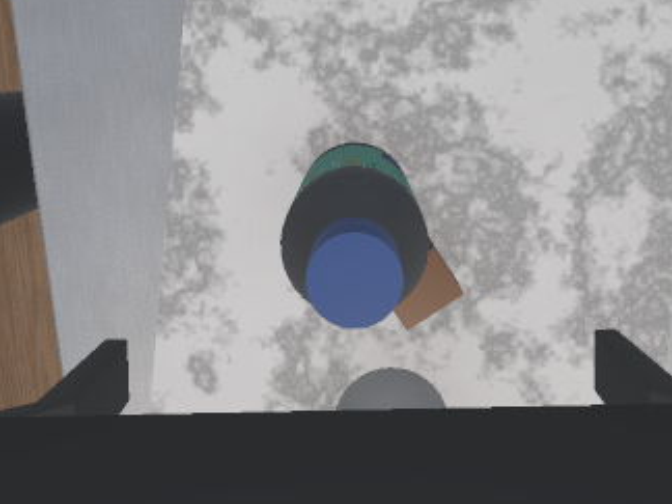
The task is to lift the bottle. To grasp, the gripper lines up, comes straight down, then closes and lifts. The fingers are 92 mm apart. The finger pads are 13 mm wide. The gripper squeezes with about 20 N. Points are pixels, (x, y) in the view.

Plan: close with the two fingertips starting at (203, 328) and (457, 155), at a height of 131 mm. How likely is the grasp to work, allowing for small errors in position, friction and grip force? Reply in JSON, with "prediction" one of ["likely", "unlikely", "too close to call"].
{"prediction": "too close to call"}
